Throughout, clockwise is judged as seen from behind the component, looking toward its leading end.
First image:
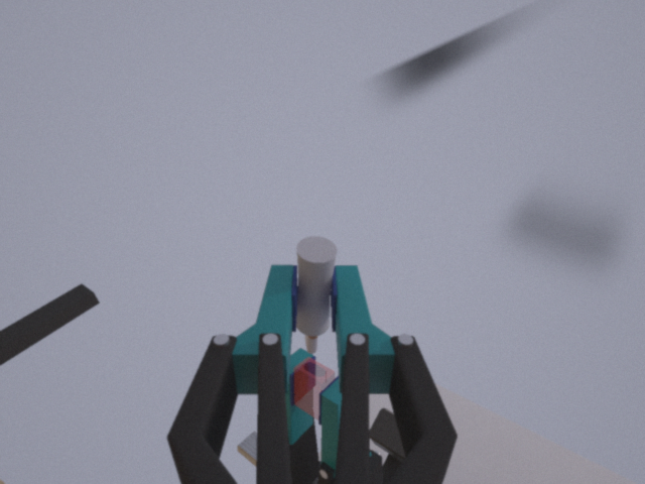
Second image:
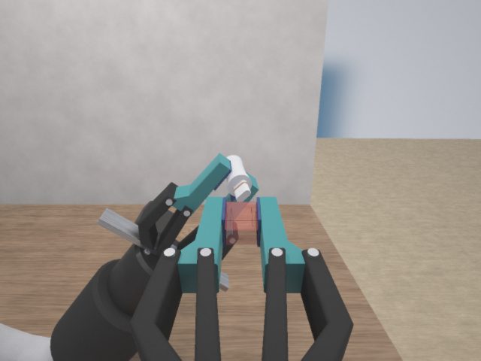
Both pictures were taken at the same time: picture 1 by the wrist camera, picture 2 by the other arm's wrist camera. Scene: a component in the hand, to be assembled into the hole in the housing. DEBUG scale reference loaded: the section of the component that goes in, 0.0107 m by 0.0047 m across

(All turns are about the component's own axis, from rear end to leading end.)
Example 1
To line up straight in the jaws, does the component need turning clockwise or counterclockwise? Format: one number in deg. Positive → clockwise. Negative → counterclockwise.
+10
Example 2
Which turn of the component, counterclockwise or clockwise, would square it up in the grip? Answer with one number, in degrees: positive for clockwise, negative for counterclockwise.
+10
